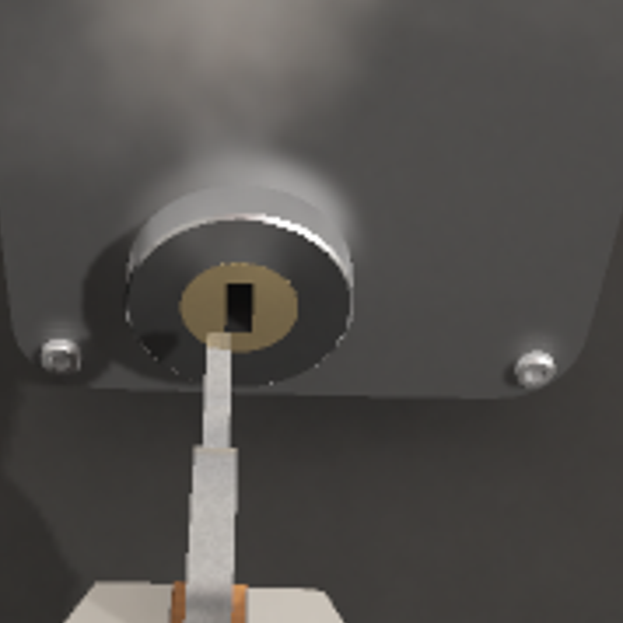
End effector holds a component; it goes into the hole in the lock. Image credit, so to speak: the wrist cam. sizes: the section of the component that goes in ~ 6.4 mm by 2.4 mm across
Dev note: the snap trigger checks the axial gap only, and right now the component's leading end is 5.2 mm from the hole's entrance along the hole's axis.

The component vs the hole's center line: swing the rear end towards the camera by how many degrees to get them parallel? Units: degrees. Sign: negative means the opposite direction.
0

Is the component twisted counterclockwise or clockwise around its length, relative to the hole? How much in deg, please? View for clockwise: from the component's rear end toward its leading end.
0 deg

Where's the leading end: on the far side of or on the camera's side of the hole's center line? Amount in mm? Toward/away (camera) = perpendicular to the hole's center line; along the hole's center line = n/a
0 mm

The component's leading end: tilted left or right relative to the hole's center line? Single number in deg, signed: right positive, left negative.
0
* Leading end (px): (219, 338)
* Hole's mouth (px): (239, 308)
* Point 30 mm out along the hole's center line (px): (235, 536)
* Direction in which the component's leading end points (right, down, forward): [0.10, -0.63, 0.77]
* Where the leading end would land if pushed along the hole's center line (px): (220, 305)
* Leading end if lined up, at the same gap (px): (238, 342)
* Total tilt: 0 deg
